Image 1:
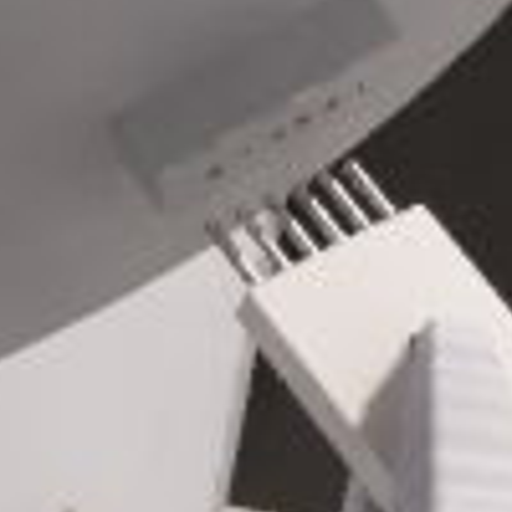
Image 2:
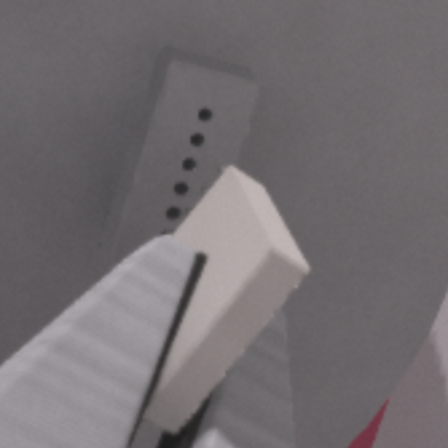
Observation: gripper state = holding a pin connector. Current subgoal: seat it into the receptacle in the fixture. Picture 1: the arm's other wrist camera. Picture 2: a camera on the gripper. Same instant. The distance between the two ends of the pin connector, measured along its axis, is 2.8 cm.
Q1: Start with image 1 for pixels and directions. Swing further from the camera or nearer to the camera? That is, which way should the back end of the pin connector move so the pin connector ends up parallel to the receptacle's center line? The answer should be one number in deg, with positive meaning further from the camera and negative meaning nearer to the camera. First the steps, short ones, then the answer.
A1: If it were straight, the pin connector would be seen about 72° from end-on
It's seen about 70° from end-on
Its back end leans 72 - 70 = 2° nearer to the camera, so its tip points further from the camera
So: 2
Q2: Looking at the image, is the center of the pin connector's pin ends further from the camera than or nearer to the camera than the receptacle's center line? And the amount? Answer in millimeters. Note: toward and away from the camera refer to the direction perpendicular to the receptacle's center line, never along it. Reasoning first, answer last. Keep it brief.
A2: Image 1: tip at (281, 191), receptacle at (289, 129)
Image 2: tip at (180, 223), receptacle at (185, 177)
Let g be the gap along the axis, d the offset away from image 1's camera, and s the offset to the right in image 1
s ≈ -3.2 mm
In image 1 it looks 3.4 mm out along the axis: 0.94 g + 0.34 d + 0.01 s = 3.4
In image 2 it looks -2.2 mm across the axis (right is positive): 0.9 d + 0.44 s = -2.2
Solving: g = 4.0 mm, d = -0.9 mm
So: 0.9 mm nearer
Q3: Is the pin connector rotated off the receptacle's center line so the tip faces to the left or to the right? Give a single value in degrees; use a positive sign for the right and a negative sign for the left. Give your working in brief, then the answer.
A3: Tip at (281, 191)
10 mm back along its center line: (363, 294)
If it were straight, that would be at (361, 297)
The difference has a component of 2.9 px to the right
At about 14.09 px/mm, that's 2.9 / 14.09 = 0.2 mm
Its back end leans asin(0.2 / 10) = 1° that way, so its tip points to the left
So: -1
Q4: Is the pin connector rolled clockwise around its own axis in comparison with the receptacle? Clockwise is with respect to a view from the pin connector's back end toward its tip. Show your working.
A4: Across its tip, its midline runs from (204, 225) to (351, 161)
Matched to the receptacle, that would run from (202, 241) to (356, 145)
So it's rolled about 21° clockwise
So: Yes
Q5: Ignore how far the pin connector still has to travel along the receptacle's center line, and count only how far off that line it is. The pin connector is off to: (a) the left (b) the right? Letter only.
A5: a
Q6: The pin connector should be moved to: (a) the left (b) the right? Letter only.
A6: b
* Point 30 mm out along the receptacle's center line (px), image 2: (247, 300)
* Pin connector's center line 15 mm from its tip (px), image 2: (201, 281)
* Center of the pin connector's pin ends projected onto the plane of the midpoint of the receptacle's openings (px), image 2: (173, 208)
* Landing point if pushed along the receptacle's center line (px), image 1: (251, 151)
